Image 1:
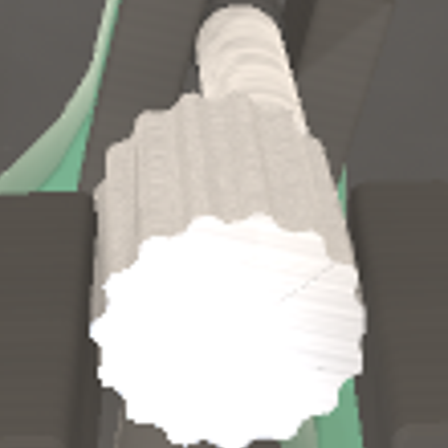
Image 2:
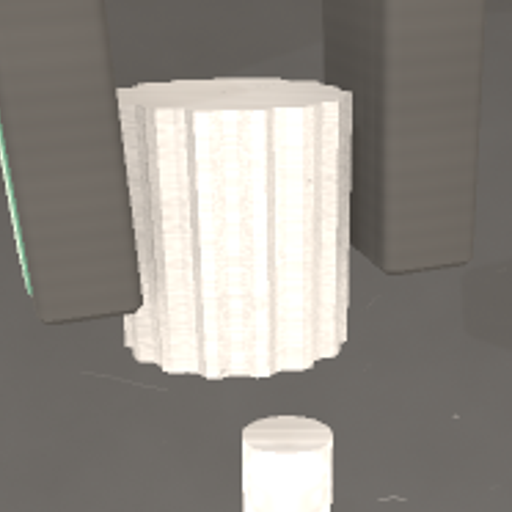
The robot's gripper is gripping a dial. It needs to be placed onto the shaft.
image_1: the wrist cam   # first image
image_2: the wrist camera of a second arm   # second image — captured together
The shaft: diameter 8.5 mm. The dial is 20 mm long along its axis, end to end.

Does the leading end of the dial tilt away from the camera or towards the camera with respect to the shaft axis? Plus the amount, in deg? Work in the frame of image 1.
0 degrees
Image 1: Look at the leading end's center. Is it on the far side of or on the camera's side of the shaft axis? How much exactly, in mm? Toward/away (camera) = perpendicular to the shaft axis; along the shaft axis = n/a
camera's side, 0.8 mm
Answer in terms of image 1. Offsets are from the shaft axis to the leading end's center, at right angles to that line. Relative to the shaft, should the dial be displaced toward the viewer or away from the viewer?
Away from the viewer
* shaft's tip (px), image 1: (260, 145)
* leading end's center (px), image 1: (215, 200)
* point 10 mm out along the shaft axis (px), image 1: (272, 199)
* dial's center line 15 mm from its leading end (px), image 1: (227, 298)
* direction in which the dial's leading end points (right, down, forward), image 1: [-0.08, -0.45, 0.89]
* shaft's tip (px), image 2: (287, 434)
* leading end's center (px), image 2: (236, 337)
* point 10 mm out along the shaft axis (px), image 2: (287, 331)
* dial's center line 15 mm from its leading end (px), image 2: (230, 159)
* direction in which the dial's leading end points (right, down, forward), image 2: [0.01, 0.87, 0.50]
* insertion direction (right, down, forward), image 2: [0.00, 0.87, 0.50]
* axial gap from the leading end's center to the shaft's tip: 9.8 mm
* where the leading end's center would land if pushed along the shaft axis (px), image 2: (239, 439)
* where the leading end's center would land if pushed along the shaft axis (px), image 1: (207, 147)
